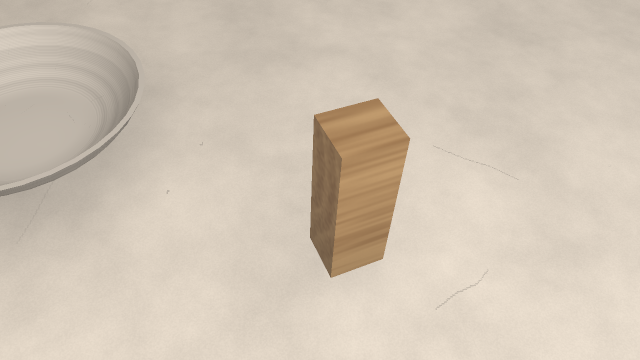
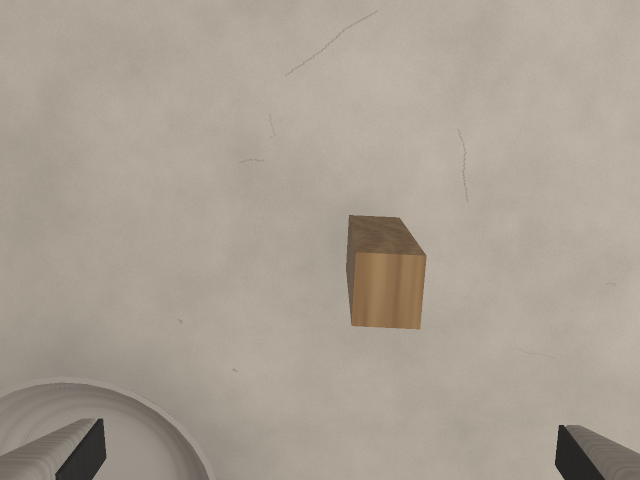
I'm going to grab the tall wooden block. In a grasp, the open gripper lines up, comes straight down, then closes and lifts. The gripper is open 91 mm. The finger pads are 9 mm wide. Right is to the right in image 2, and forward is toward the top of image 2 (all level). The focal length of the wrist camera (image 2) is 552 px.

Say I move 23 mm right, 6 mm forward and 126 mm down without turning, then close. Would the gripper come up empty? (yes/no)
no
